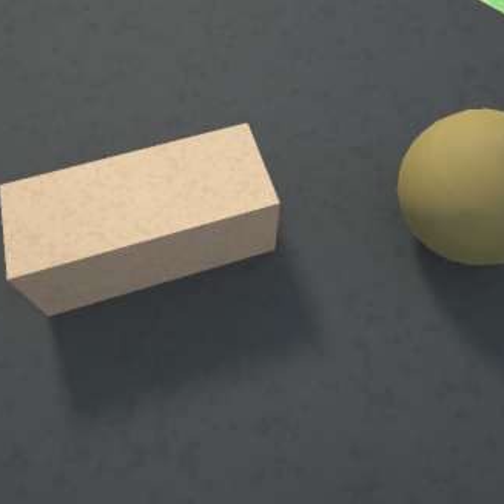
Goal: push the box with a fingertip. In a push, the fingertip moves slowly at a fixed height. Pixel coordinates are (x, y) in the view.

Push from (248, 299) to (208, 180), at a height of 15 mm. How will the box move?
It slides, and turns counterclockwise by about 40° (seen from above).
